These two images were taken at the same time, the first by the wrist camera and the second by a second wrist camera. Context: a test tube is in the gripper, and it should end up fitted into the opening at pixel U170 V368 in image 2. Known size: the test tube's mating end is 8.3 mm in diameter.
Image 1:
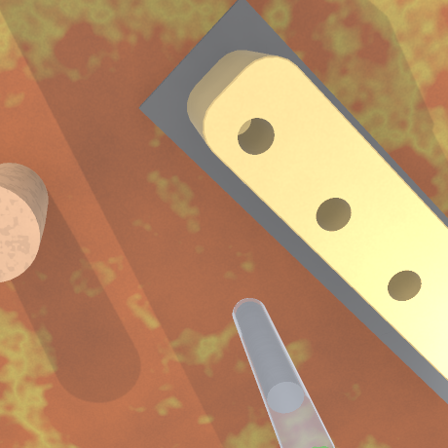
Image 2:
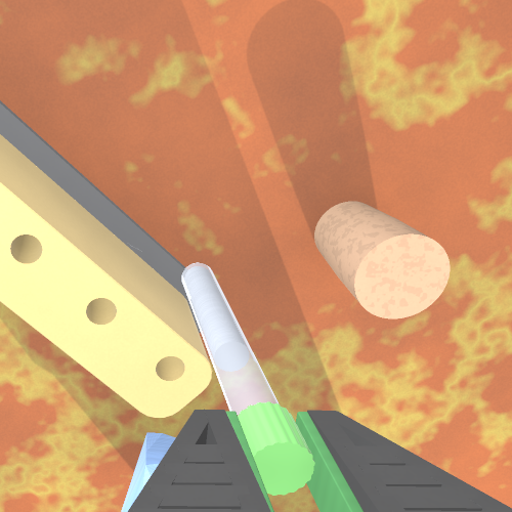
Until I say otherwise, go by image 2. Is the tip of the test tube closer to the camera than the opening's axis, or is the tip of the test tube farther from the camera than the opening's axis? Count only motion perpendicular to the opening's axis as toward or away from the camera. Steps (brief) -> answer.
Image 2: tip at (196, 275), opening at (170, 368)
Image 1: tip at (248, 311), opening at (256, 136)
Let g be the gap along the axis, d the offset away from image 2's camera, and s the offset to the right in image 2
s ≈ 15.1 mm
In image 2 it looks -21.3 mm out along the axis: 0.59 g + 0.81 d - 0.06 s = -21.3
In image 1 it looks 26.5 mm out along the axis: 0.26 g - 0.81 d - 0.53 s = 26.5
Solving: g = 16.6 mm, d = -37.3 mm
Answer: Closer

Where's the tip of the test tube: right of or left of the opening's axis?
Right

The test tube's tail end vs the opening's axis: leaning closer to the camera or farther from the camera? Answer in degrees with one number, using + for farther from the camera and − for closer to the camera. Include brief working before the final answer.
Tip at (196, 275)
50 mm back along its center line: (250, 398)
If it were straight, that would be at (250, 398)
The difference has a component of 0.0 px closer to the camera
At about 4.58 px/mm, that's 0.0 / 4.58 = 0.0 mm
Its tail end leans asin(0.0 / 50) = 0° that way
Answer: 0
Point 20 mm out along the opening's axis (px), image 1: (274, 151)
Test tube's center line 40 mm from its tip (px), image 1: (289, 407)
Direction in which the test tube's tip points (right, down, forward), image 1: [0.00, -0.35, 0.94]
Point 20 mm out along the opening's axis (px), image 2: (180, 411)
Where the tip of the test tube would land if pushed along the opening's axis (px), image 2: (185, 250)
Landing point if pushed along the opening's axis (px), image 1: (236, 284)

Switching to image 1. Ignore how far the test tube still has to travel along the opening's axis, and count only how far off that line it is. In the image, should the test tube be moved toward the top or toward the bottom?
Top
